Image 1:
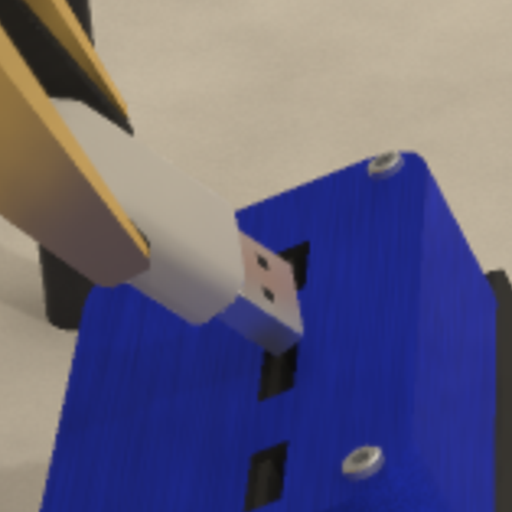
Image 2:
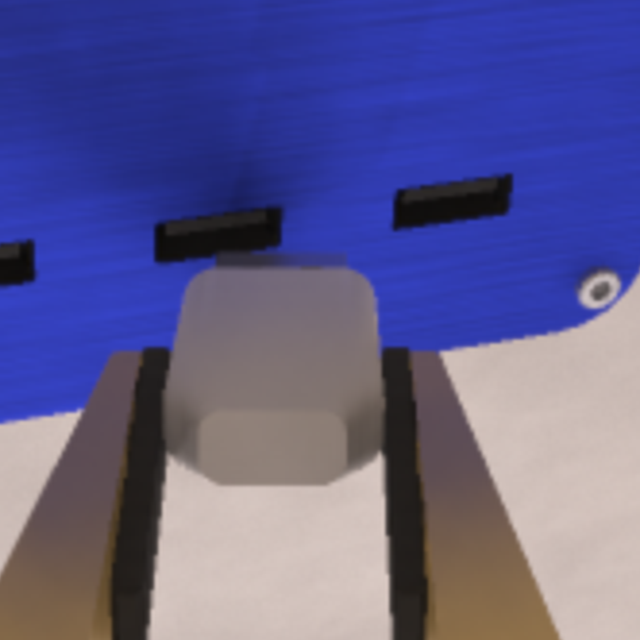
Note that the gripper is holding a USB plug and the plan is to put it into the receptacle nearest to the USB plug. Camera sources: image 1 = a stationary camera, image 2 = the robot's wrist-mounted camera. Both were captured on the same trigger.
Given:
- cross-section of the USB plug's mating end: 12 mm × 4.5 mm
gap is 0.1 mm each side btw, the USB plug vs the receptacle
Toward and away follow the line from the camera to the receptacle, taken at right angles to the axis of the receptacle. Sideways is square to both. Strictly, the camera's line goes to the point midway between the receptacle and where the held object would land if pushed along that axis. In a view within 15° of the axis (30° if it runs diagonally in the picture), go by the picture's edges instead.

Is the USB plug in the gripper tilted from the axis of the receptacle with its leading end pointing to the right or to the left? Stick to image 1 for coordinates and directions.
Right
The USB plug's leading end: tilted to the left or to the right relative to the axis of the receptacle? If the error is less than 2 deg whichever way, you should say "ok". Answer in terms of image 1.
Right
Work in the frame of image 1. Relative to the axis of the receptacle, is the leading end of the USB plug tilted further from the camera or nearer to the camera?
Further
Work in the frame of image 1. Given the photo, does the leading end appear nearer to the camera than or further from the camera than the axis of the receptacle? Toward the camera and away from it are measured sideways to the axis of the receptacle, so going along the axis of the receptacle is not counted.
Further
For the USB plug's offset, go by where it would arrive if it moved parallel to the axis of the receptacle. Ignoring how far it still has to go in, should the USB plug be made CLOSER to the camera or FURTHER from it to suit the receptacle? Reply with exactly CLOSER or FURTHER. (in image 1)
CLOSER
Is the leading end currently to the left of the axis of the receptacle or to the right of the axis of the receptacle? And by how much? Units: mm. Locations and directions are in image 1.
3.8 mm right
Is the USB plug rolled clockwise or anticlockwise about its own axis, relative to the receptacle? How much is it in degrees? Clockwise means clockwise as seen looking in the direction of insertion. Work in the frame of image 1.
0.0 deg
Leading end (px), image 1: (284, 311)
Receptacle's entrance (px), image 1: (278, 368)
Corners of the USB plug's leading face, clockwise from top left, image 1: (264, 286), (292, 264), (305, 337), (277, 358)
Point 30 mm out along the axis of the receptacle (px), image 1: (161, 159)
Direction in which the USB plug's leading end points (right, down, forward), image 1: [0.61, 0.49, 0.62]
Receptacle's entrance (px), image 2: (219, 235)
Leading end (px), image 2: (282, 274)
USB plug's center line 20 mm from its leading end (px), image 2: (278, 345)
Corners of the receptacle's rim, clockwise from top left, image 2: (155, 222), (283, 204), (281, 247), (154, 265)
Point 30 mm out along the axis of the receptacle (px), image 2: (323, 433)
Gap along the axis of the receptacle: 4.2 mm
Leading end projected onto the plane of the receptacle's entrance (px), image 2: (268, 250)
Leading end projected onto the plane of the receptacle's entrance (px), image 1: (300, 339)
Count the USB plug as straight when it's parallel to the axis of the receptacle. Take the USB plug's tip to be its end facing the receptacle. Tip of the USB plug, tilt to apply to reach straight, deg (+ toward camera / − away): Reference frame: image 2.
24.1°
